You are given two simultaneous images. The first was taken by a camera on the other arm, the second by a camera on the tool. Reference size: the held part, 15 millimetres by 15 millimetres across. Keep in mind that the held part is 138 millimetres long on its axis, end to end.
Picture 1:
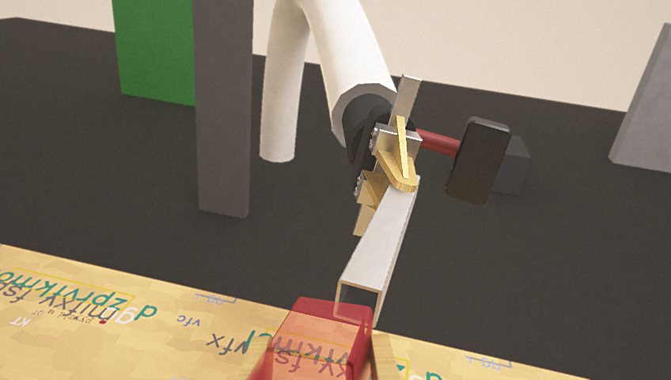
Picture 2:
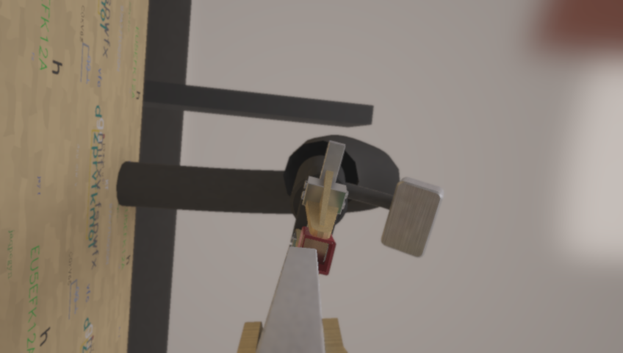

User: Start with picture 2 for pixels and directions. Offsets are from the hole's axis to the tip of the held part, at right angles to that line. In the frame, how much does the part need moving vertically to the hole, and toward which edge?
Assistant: 2 mm, toward the bottom edge
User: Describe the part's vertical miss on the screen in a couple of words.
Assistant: Too far up
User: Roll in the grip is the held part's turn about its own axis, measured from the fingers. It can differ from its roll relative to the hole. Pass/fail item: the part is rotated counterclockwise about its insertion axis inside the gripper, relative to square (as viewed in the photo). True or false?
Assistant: False
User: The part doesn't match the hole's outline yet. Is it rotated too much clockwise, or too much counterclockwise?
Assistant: It's rotated too much counterclockwise.
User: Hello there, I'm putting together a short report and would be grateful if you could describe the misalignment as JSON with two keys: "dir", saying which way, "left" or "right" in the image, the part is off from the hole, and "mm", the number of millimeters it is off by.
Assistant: {"dir": "left", "mm": 9}
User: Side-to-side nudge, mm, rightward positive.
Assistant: 9 mm
